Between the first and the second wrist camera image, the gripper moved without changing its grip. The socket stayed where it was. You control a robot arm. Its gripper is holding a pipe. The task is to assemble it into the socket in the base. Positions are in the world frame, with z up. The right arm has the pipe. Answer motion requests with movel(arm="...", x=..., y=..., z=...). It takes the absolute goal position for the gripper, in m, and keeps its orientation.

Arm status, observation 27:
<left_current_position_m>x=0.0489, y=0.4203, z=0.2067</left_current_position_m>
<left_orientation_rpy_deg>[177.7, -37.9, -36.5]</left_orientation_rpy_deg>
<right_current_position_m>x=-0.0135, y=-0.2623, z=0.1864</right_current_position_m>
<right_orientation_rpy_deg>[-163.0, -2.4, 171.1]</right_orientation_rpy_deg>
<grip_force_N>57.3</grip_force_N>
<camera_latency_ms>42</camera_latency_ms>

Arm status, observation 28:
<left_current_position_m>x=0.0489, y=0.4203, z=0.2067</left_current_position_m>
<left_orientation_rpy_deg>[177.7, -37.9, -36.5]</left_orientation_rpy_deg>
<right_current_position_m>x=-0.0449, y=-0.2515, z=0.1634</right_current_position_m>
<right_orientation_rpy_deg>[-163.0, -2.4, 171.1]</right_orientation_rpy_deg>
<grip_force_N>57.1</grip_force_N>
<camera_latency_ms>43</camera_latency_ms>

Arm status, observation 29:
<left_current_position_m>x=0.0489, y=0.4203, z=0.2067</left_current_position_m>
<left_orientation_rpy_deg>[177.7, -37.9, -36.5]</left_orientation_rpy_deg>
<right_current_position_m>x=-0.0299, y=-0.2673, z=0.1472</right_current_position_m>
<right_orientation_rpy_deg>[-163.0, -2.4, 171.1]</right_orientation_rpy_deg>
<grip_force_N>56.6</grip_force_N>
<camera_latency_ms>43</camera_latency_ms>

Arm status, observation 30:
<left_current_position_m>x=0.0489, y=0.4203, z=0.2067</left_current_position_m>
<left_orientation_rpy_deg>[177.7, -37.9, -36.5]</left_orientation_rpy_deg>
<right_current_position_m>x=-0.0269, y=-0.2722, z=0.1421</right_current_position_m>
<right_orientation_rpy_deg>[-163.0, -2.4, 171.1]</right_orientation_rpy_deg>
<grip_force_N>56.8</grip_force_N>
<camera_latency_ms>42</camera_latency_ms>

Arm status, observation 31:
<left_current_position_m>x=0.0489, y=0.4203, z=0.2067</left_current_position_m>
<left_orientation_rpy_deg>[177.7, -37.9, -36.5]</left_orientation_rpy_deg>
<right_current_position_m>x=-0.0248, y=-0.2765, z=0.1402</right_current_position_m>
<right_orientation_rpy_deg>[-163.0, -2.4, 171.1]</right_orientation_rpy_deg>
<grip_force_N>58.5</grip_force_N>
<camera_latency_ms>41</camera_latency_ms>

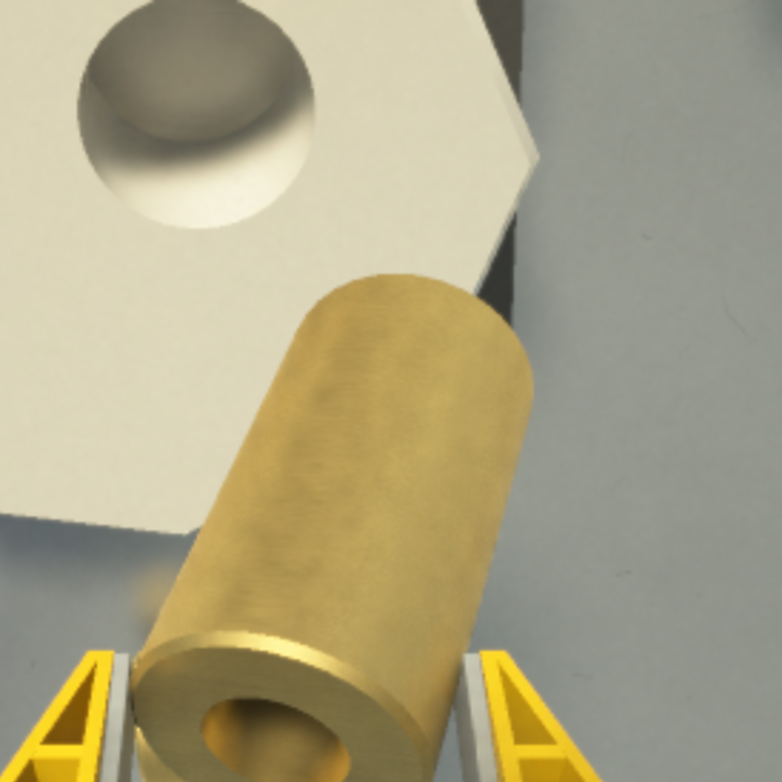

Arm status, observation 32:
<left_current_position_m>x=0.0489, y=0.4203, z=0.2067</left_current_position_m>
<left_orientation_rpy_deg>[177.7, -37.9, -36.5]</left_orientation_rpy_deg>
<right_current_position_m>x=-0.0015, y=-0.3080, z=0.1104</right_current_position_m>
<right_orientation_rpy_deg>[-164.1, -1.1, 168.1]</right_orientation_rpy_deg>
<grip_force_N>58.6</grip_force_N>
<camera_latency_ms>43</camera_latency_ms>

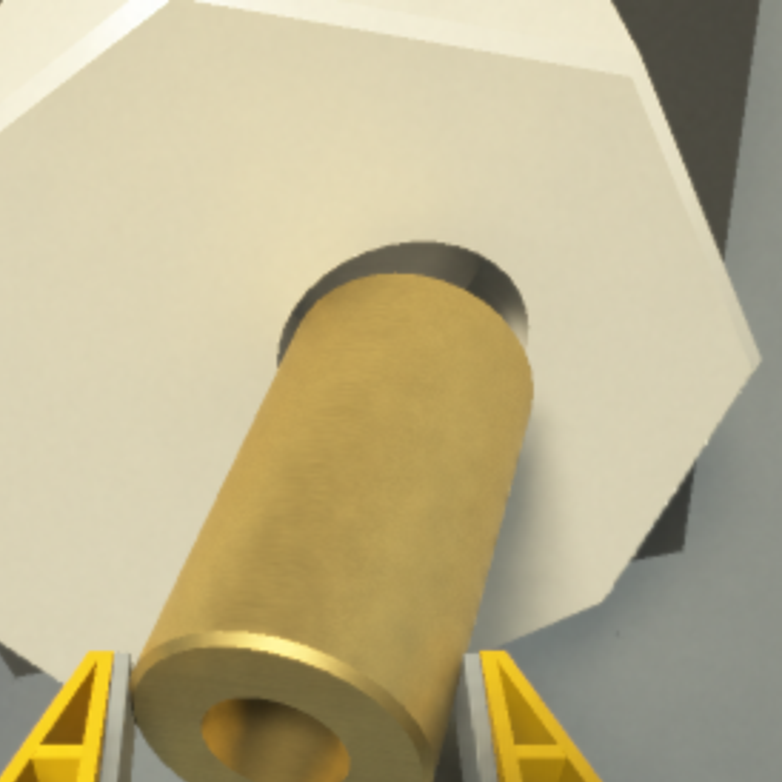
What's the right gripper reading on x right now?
-0.0015
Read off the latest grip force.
58.6 N
